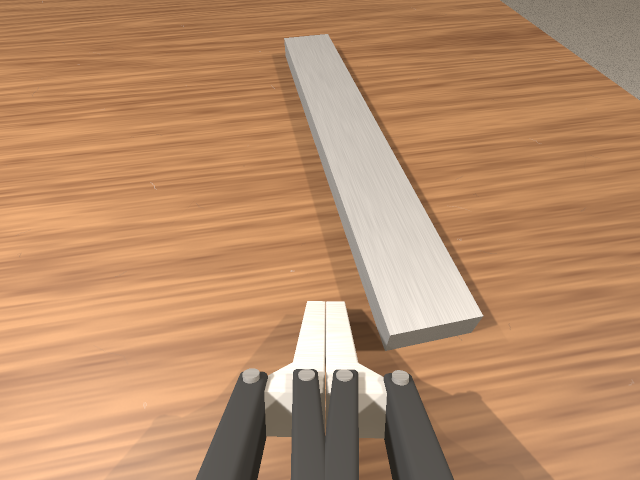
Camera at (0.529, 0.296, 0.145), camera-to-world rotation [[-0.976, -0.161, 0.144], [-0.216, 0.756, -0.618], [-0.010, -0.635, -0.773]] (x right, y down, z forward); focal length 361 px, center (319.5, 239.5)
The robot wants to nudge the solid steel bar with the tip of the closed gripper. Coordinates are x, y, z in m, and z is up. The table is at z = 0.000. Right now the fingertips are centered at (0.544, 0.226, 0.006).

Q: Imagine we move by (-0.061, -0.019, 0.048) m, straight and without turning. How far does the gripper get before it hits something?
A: About 0.018 m
